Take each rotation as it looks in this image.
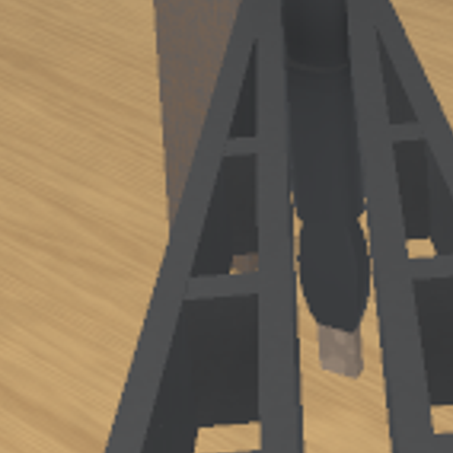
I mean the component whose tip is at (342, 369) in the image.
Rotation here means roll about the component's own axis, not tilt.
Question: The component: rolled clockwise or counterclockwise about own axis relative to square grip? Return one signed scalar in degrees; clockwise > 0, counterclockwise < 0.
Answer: 29
